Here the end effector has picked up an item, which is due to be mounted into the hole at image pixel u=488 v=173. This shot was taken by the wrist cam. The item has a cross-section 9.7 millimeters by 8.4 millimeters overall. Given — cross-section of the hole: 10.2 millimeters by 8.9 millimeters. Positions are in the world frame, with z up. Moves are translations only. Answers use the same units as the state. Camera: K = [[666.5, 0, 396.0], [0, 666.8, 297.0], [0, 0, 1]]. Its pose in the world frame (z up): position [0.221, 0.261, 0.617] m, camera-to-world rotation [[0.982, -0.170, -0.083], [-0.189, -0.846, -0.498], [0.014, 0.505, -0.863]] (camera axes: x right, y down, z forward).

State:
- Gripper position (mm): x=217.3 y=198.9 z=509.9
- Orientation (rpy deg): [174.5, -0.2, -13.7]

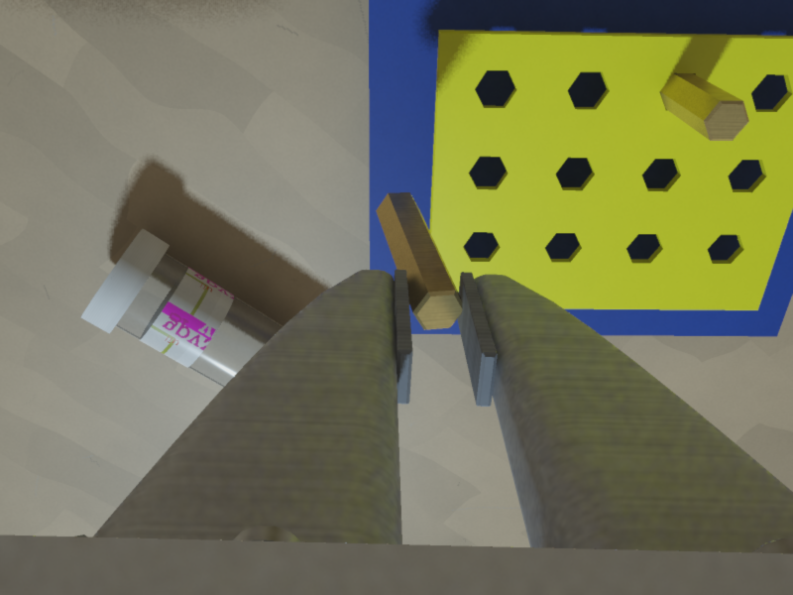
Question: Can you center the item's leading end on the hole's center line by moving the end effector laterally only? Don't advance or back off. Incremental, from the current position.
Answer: x=22.9 y=-6.3 z=0.0

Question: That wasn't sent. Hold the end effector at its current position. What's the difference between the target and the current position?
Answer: x=0.0 y=0.0 z=0.0
